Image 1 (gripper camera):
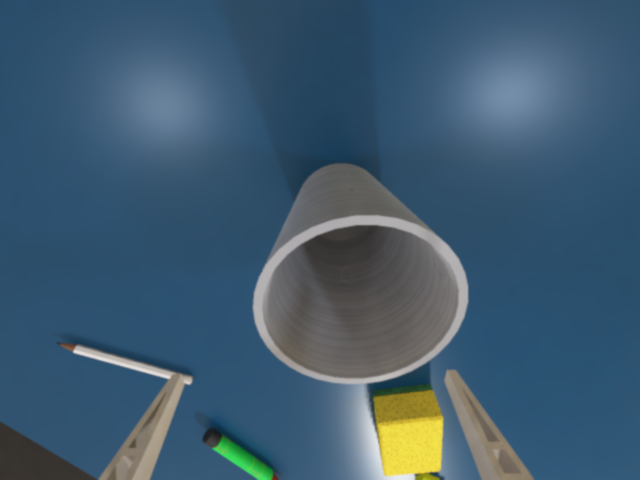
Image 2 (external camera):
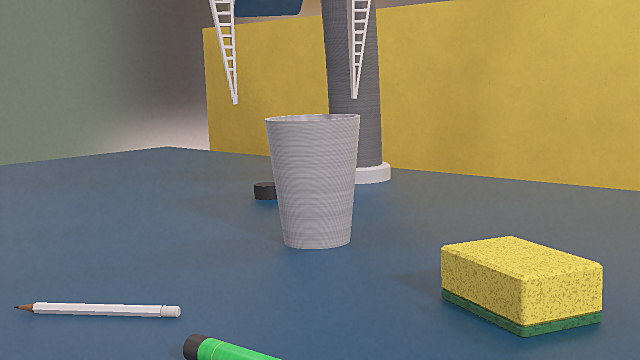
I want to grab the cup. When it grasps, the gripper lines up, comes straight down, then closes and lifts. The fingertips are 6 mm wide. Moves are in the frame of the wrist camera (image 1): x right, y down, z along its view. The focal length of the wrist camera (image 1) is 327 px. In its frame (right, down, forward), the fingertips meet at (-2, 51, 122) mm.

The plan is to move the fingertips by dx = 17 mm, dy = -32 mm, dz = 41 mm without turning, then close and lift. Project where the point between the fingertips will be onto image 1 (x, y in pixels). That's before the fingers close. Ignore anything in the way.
(350, 278)

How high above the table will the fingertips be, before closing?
74 mm

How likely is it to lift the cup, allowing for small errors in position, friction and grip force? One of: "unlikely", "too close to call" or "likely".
likely

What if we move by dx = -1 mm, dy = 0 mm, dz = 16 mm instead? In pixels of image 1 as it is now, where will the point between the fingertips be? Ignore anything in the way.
(314, 361)

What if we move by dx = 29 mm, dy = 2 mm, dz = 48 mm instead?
(372, 343)

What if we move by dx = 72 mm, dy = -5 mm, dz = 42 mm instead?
(460, 331)
